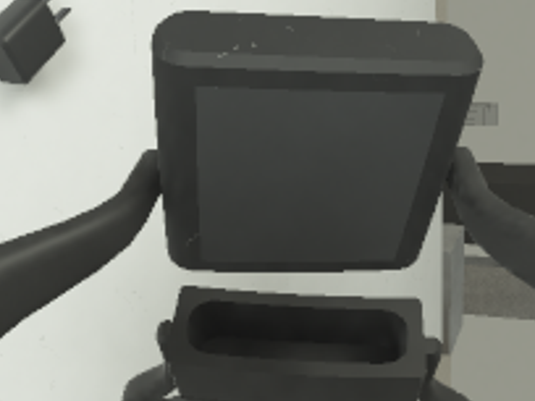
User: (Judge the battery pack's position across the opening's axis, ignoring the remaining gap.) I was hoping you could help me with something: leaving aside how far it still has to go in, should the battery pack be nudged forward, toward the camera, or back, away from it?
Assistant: forward

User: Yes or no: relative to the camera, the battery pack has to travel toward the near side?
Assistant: Yes

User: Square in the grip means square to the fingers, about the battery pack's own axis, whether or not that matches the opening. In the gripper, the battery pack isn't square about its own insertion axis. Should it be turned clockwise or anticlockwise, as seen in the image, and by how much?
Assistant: clockwise, 6°

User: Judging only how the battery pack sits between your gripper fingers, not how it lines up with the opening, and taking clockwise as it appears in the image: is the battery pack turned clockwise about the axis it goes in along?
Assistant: No

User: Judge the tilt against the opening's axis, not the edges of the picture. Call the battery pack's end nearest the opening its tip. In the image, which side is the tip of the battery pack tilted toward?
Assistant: Left

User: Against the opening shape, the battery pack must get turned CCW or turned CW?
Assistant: CW
